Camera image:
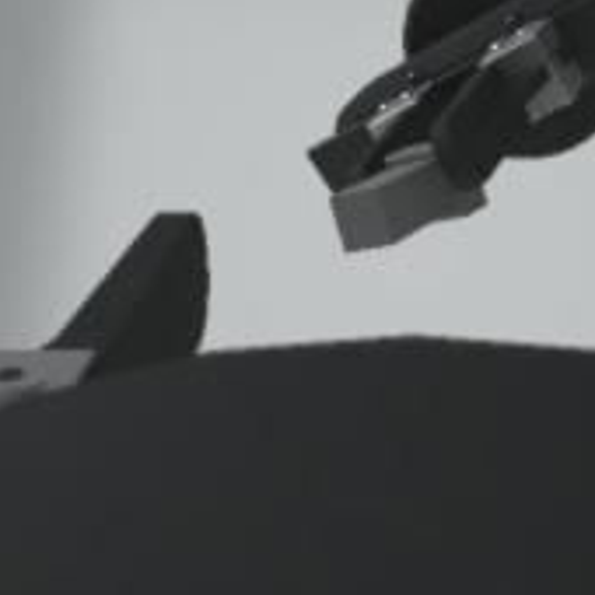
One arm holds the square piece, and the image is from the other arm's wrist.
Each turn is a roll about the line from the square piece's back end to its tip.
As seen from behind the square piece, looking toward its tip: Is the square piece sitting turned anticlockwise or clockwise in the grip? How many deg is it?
anticlockwise, 13°

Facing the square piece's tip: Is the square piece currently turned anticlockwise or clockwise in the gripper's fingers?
clockwise
